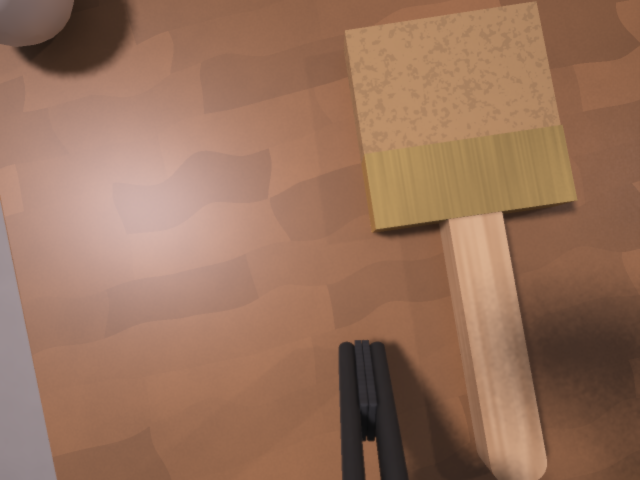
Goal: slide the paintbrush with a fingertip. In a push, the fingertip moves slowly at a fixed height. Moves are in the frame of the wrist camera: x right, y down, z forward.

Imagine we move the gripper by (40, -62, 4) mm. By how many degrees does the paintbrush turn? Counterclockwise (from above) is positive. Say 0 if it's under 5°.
0

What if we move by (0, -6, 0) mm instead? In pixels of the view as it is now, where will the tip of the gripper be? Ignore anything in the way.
(361, 337)

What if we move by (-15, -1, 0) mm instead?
(315, 354)

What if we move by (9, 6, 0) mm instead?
(386, 373)

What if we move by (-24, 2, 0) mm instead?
(289, 362)
